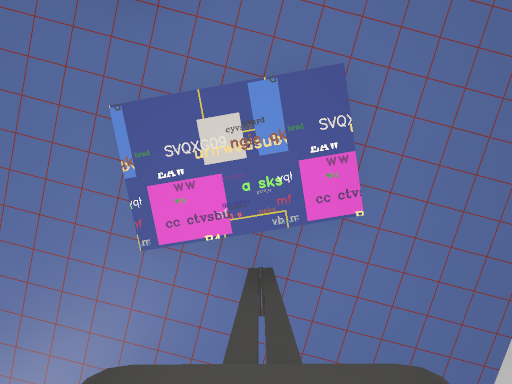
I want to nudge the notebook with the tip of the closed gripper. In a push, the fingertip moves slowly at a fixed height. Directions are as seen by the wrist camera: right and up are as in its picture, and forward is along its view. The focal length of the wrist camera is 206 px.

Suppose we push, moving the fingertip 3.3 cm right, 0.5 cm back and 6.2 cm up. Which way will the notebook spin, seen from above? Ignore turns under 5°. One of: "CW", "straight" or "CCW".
CCW

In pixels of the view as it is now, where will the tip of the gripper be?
(311, 186)

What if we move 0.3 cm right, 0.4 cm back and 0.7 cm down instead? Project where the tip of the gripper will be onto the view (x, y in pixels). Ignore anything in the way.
(264, 288)
